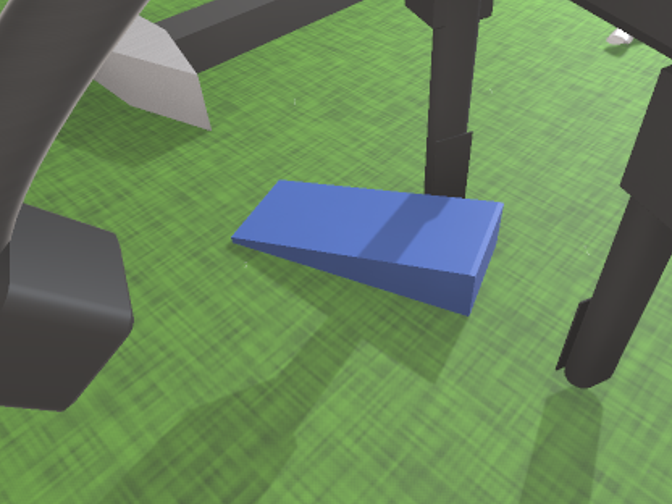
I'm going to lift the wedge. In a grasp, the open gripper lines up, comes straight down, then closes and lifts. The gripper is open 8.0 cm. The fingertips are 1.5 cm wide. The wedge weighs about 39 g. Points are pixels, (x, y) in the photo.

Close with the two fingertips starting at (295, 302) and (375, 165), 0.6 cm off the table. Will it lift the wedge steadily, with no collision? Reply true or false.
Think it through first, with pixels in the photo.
Way in: clear.
The fingers overlap it by 0.6 cm from their tips.
Width at the pads: 3.8 cm
Once gripped, the pads press on it head-on.
Weight: about 39 g
Center of mass: (392, 238), 2.1 cm horizontally from the middle of where it's gripped
The pads can hold that.
Answer: true
